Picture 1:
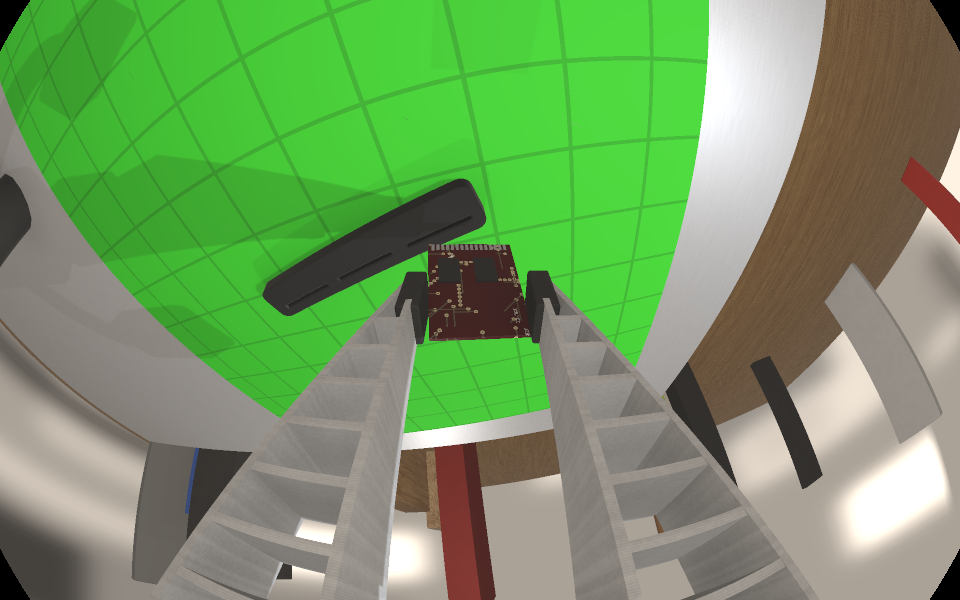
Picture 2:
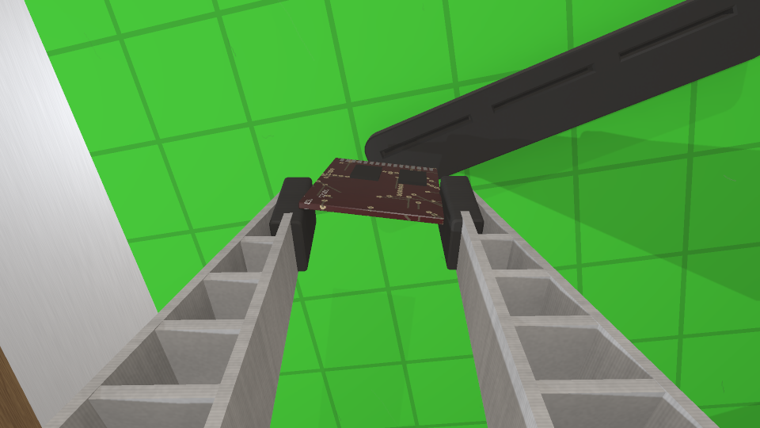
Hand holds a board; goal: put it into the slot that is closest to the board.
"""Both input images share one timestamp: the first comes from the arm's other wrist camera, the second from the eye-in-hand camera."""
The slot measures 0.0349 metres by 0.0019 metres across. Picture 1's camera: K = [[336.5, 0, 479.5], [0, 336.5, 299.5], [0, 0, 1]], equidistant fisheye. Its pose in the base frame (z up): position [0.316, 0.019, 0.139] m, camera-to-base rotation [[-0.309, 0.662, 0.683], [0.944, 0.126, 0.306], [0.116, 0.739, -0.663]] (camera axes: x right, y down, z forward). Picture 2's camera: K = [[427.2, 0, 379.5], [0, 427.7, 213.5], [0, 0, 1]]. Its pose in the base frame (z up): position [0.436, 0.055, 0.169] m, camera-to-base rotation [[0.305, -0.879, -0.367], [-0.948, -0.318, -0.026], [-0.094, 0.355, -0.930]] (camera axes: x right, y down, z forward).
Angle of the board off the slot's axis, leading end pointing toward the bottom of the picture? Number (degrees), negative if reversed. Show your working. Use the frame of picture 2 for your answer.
Leading end at [385, 165]
30 mm back along its center line: [377, 191]
If it were straight, that would be at [376, 192]
The difference has a component of 1.1 px toward the top of the picture
At about 3.47 px/mm, that's 1.1 / 3.47 = 0.3 mm
Its tail end leans asin(0.3 / 30) = 1° that way, so its leading end points toward the bottom of the picture
Final answer: 1
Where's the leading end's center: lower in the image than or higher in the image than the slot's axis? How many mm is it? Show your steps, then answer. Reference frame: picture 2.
Leading end at [385, 165], slot at [425, 137]
Gap along the axis ≈ 19.3 mm
Pushed straight in, it lands at [389, 152]
Its miss has a component of 16.1 px toward the bottom of the picture
Scale that way ≈ 2.62 px/mm
Offset = 16.1 / 2.62 = 6.1 mm
Final answer: Lower, 6.1 mm
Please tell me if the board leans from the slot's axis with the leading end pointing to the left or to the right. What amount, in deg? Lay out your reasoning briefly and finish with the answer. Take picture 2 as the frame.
Leading end at [385, 165]
30 mm back along its center line: [377, 191]
If it were straight, that would be at [376, 192]
The difference has a component of 0.6 px to the right
At about 3.62 px/mm, that's 0.6 / 3.62 = 0.2 mm
Its tail end leans asin(0.2 / 30) = 0° that way
Final answer: 0 degrees
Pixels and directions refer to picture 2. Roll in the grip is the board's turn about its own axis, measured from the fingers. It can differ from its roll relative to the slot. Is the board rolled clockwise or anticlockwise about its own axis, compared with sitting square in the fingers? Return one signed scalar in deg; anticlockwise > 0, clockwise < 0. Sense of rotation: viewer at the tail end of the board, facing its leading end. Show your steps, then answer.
Across its leading end, its midline runs from [335, 159] to [436, 170]
Square in the fingers, that would run from [335, 164] to [436, 166]
So it's rolled about 5° clockwise
Final answer: -5
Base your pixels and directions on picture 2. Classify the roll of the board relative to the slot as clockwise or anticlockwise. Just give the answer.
Clockwise
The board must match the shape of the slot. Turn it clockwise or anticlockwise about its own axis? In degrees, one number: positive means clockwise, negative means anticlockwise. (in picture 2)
-29
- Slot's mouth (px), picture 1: [437, 232]
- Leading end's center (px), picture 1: [469, 245]
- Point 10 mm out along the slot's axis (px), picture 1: [438, 245]
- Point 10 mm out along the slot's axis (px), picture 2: [425, 142]
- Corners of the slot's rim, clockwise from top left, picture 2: [381, 152], [469, 116], [471, 121], [383, 156]
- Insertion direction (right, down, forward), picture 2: [0.09, -0.36, 0.93]
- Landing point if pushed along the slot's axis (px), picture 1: [465, 219]
